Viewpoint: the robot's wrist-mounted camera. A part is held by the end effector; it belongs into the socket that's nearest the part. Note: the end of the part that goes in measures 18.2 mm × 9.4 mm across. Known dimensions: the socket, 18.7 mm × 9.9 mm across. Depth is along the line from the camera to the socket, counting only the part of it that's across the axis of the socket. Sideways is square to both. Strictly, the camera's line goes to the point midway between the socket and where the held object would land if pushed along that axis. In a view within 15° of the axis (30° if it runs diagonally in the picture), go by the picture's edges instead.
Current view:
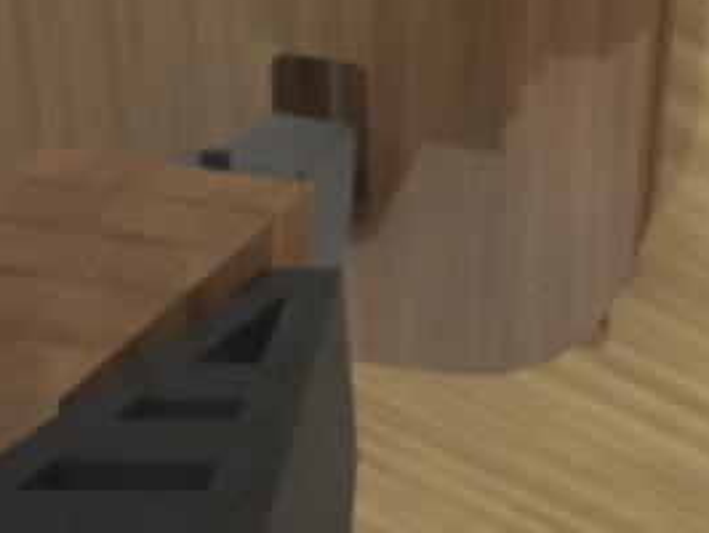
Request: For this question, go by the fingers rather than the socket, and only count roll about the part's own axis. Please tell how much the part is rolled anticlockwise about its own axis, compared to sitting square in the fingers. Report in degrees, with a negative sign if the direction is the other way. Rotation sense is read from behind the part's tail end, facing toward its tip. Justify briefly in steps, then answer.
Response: Across its tip, its midline runs from (262, 193) to (350, 206)
Square in the fingers, that would run from (262, 200) to (350, 200)
So it's rolled about 9° clockwise
Final answer: -9

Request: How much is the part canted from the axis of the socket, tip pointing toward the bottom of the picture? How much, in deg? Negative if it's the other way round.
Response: 3

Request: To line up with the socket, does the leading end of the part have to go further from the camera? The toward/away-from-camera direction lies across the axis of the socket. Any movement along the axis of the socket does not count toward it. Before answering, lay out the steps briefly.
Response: Tip at (306, 200), socket at (320, 141)
Gap along the axis ≈ 2.5 mm
Pushed straight in, it lands at (319, 187)
Its miss has a component of 34.8 px further from the camera
Scale that way ≈ 8.3 px/mm
Offset = 34.8 / 8.3 = 4.2 mm
Final answer: No

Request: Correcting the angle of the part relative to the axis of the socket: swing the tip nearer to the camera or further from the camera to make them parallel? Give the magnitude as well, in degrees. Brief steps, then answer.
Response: Tip at (306, 200)
30 mm back along its center line: (90, 384)
If it were straight, that would be at (76, 426)
The difference has a component of 38.6 px nearer to the camera
At about 10.71 px/mm, that's 38.6 / 10.71 = 3.6 mm
Its tail end leans asin(3.6 / 30) = 7° that way, so its tip points further from the camera
Final answer: Nearer, 7 deg

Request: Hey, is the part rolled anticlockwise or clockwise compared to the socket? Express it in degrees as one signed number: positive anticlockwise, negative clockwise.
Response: -1
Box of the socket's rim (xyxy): [270, 51, 368, 228]
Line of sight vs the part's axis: 36 deg
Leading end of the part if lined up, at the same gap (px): (307, 153)
